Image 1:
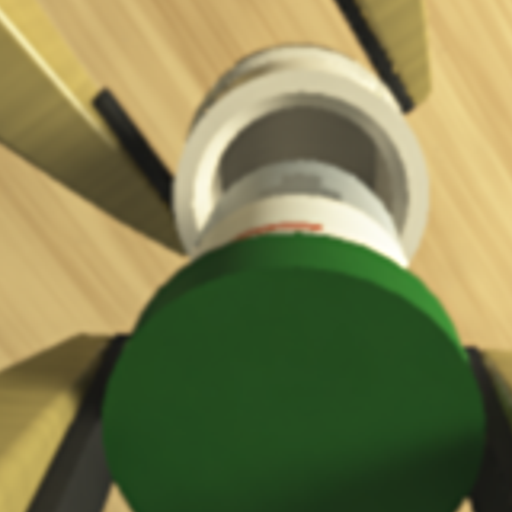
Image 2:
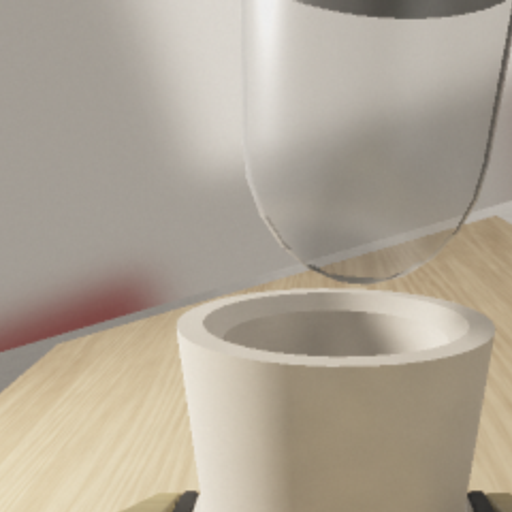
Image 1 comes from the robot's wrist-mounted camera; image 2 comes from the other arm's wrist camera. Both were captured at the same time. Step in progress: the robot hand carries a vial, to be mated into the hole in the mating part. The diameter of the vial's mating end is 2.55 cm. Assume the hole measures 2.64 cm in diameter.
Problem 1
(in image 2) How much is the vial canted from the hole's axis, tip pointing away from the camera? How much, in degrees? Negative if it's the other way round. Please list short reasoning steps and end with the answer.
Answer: If it were straight, the vial would be seen about 81° from end-on
It's seen about 83° from end-on
Its rear end leans 83 - 81 = 2° away from the camera, so its tip points toward the camera
So: -2
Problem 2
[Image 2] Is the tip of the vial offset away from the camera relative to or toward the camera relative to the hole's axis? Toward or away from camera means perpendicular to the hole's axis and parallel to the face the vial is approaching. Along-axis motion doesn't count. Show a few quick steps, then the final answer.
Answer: Image 2: tip at (354, 280), hole at (336, 317)
Image 1: tip at (299, 233), hole at (301, 204)
Let g be the gap along the axis, d the offset away from image 2's camera, and s the offset to the right in image 2
s ≈ 2.1 mm
In image 2 it looks 4.1 mm out along the axis: 0.97 g + 0.22 d = 4.1
In image 1 it looks 3.9 mm out along the axis: 0.23 g + 0.88 d + 0.41 s = 3.9
Solving: g = 3.7 mm, d = 2.5 mm
So: Away
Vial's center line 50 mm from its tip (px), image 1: (292, 428)
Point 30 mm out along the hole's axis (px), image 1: (309, 269)
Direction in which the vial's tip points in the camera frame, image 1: [0.04, -0.45, 0.89]
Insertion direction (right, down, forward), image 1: [0.00, -0.40, 0.92]
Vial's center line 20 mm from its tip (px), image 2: (373, 59)
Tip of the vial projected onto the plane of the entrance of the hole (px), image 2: (353, 313)
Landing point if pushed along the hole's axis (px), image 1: (298, 226)
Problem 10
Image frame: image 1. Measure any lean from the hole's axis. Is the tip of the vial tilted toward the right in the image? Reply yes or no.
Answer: yes
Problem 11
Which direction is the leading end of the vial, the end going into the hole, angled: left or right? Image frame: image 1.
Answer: right
